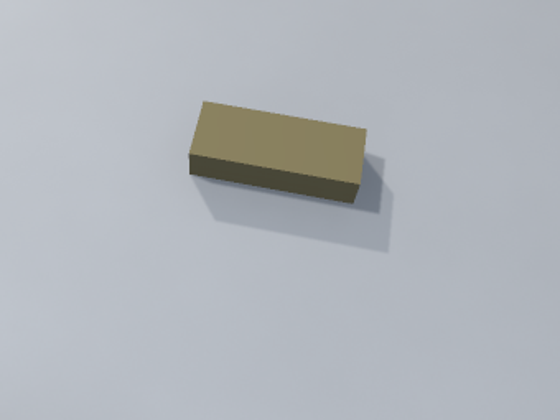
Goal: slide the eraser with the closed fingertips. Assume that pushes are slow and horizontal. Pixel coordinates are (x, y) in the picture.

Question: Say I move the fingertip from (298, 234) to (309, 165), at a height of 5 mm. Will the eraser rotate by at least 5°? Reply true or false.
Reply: true
